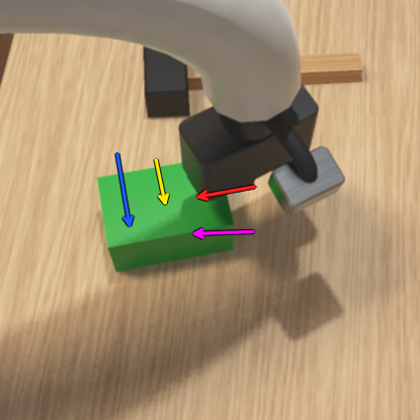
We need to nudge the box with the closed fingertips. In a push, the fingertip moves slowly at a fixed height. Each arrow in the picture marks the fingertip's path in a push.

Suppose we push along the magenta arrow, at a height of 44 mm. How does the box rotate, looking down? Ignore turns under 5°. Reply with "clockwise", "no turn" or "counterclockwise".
clockwise
